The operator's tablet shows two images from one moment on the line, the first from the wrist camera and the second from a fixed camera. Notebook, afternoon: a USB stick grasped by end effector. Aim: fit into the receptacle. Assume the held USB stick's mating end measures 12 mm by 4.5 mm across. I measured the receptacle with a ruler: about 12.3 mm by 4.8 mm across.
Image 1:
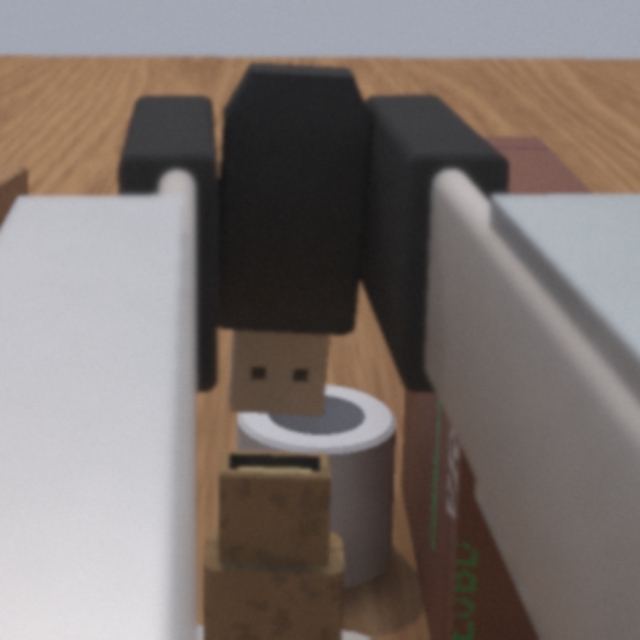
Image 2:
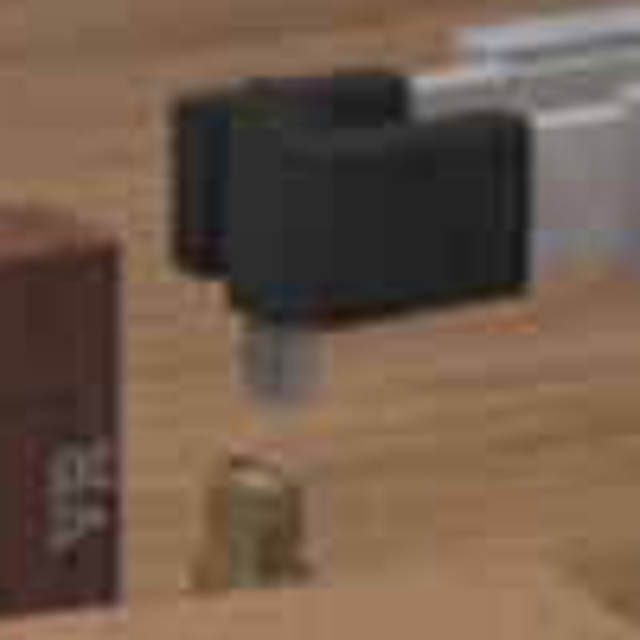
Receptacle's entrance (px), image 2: (254, 472)
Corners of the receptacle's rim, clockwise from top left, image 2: (217, 463), (247, 457), (292, 482), (262, 487)
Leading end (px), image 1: (275, 407)
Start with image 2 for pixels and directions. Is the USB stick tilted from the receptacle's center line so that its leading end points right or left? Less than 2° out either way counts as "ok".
ok
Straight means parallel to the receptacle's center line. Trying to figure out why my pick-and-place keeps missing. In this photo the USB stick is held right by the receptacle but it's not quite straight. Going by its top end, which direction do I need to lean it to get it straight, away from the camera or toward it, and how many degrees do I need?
Toward the camera, 4°
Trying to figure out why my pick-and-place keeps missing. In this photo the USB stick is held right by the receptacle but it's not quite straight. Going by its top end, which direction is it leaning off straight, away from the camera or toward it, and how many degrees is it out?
Away from the camera, 4°
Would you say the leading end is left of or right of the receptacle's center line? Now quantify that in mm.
Right, 3.4 mm
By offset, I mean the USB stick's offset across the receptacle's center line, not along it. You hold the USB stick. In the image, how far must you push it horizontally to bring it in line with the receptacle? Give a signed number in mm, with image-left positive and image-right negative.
+3.4 mm
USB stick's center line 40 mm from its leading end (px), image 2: (284, 115)
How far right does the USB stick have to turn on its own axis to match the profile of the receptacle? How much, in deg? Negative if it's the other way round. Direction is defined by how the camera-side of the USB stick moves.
-4
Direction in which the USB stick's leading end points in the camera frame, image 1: [-0.05, 0.96, 0.26]
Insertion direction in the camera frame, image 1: [0.00, 0.98, 0.22]
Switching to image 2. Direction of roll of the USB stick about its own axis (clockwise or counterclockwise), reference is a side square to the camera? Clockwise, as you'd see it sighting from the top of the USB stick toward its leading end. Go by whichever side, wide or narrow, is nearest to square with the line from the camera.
Counterclockwise
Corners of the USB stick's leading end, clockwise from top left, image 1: (228, 397), (320, 401), (323, 417), (228, 413)
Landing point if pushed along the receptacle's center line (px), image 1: (274, 476)
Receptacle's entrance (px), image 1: (274, 462)
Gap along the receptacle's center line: 9.6 mm
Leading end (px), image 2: (280, 401)
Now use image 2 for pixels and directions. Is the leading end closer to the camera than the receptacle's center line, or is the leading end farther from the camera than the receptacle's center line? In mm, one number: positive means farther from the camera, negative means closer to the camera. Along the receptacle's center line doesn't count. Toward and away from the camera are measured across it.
1.9
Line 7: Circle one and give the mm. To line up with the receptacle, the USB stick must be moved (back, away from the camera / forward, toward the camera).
Forward, toward the camera, 1.9 mm
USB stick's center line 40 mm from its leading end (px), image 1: (298, 104)
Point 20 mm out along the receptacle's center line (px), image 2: (256, 333)
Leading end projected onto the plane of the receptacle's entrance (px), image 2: (279, 468)
